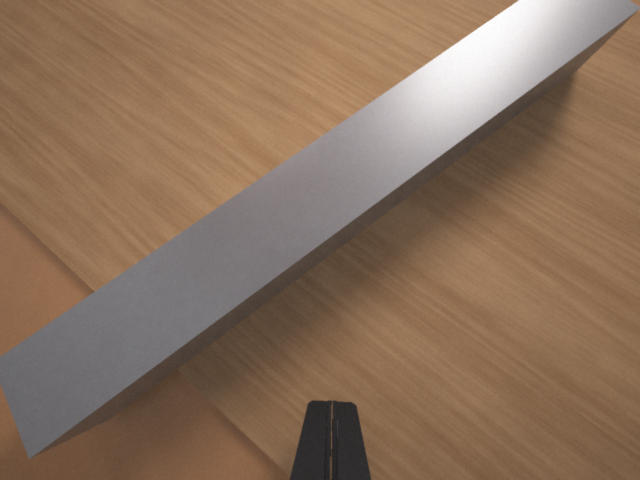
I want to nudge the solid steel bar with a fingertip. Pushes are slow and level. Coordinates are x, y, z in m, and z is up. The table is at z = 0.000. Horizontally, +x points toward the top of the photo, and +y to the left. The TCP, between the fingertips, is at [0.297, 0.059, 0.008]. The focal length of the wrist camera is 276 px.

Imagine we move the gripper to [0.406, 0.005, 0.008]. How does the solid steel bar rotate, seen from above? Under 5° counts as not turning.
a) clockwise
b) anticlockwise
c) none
b
